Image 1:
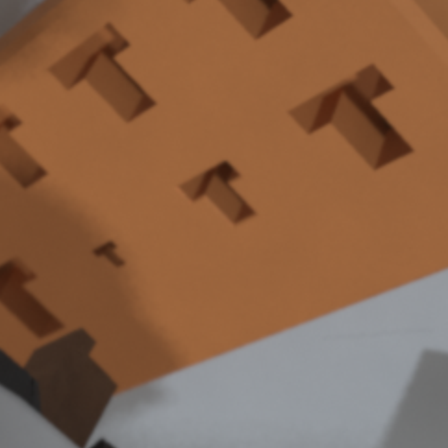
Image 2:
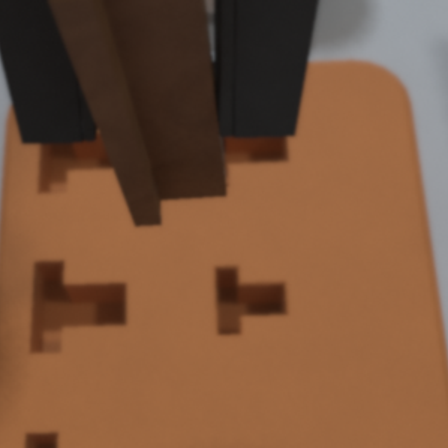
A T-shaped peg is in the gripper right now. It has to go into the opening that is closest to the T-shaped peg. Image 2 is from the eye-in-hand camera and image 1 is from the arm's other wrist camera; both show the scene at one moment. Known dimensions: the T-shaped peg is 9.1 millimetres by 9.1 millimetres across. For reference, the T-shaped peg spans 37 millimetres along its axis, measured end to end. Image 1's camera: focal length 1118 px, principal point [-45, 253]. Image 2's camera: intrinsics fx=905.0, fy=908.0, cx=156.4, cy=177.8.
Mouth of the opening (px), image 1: [222, 197]
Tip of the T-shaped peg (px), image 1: [82, 364]
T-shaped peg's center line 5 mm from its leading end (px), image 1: [66, 392]
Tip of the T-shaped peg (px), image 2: [180, 181]
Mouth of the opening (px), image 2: [251, 299]
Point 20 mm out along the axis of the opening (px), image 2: [254, 249]
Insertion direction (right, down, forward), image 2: [0.07, 0.42, 0.90]
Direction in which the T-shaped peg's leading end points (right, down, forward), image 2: [0.12, 0.42, 0.90]
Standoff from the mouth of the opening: 41.1 mm
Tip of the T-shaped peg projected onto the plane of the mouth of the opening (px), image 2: [195, 304]
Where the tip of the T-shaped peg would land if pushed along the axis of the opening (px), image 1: [184, 161]
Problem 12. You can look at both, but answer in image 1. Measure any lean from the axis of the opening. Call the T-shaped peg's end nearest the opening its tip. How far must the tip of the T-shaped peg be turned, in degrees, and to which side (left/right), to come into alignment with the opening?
2 degrees, left
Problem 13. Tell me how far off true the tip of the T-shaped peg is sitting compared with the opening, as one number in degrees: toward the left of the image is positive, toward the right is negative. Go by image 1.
-2°
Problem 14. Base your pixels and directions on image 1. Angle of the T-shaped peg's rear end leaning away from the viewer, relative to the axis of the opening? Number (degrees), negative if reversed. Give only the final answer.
-2
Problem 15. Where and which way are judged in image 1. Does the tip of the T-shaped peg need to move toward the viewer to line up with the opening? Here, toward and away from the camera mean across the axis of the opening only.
No
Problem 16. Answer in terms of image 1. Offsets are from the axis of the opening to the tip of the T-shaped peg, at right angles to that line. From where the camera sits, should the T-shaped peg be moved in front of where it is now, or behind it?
behind
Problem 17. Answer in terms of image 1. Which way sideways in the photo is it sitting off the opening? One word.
left
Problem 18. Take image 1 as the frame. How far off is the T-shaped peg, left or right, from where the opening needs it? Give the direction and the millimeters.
7.1 mm left
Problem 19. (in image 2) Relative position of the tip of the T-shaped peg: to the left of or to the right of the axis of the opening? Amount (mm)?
7.8 mm left
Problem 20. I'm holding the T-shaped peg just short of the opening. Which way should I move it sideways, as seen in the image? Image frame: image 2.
Right.
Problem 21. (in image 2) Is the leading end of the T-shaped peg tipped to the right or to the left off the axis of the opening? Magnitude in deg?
3° right
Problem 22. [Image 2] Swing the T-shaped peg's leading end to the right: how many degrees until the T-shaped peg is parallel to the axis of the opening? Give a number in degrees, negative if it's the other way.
-3
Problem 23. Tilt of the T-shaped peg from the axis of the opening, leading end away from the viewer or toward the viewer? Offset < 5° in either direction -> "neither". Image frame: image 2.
neither
